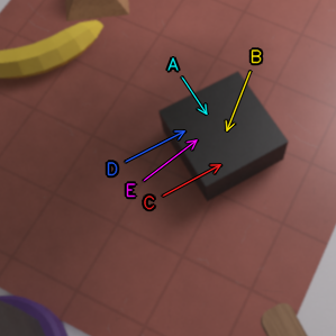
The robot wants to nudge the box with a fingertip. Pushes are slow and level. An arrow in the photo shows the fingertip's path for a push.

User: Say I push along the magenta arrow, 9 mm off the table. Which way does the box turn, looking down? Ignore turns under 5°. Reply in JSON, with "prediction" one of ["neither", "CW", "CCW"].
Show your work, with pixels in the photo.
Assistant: The push goes from [143, 180] to [196, 140].
In the photo, it goes mostly right.
The center of mass is at [222, 135]. Projected to the push's height, it's at [222, 140].
The push's line passes above the center of mass.
Pushing right, above the center of mass, turns it clockwise.
Answer: {"prediction": "CW"}
